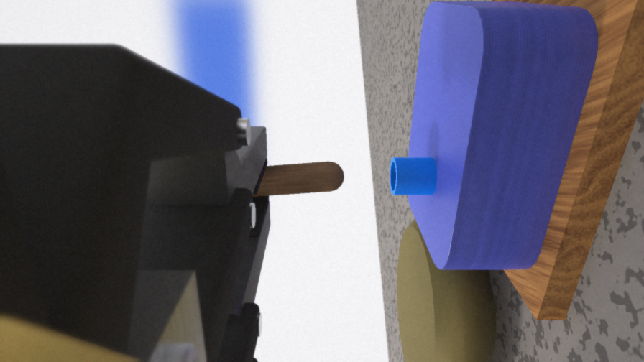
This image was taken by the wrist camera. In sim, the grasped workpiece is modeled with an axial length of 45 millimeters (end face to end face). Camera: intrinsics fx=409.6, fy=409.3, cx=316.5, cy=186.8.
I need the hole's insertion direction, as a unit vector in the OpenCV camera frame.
[1.00, 0.00, 0.00]
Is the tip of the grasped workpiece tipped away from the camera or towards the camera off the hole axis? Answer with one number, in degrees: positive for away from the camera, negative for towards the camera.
-5
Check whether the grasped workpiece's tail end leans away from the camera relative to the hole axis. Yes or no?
Yes
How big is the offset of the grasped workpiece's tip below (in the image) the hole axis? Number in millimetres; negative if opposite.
-0.3
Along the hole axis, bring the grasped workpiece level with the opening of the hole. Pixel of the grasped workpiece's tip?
(399, 175)
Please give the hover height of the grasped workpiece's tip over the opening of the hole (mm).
15.9
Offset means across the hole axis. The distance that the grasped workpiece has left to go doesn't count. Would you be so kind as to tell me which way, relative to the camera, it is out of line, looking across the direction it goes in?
Toward the camera
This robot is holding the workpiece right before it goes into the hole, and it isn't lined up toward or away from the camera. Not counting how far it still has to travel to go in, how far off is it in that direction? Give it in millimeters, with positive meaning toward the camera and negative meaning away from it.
+9.4 mm
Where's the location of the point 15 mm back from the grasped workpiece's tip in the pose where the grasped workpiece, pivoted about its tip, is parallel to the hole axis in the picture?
(292, 175)
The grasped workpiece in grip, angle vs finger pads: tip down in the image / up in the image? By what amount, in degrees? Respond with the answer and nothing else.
6° up
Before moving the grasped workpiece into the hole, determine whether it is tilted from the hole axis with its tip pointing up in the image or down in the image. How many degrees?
4° up
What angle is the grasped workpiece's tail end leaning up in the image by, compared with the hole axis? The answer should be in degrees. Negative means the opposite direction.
-4
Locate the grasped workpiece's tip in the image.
(344, 175)
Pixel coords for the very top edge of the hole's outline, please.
(393, 161)
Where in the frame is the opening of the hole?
(393, 176)
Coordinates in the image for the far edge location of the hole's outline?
(390, 176)
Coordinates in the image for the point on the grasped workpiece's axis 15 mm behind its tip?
(292, 179)
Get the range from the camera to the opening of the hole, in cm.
13.0 cm
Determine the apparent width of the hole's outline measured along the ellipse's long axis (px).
29
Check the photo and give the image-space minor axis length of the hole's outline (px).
5
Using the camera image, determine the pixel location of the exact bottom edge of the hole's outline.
(393, 190)
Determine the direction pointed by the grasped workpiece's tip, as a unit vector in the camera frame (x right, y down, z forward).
[0.99, -0.07, -0.09]
